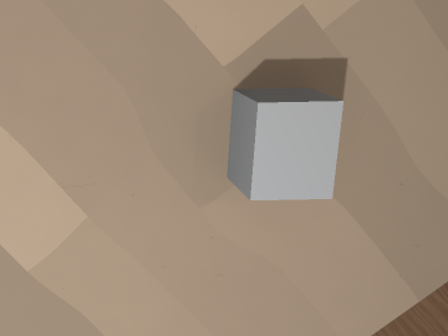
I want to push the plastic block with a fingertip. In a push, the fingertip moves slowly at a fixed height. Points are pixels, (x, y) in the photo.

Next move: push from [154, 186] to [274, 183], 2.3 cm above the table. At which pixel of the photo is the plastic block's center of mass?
[280, 142]

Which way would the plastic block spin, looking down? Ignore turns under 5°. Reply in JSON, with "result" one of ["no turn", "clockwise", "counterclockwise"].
{"result": "counterclockwise"}
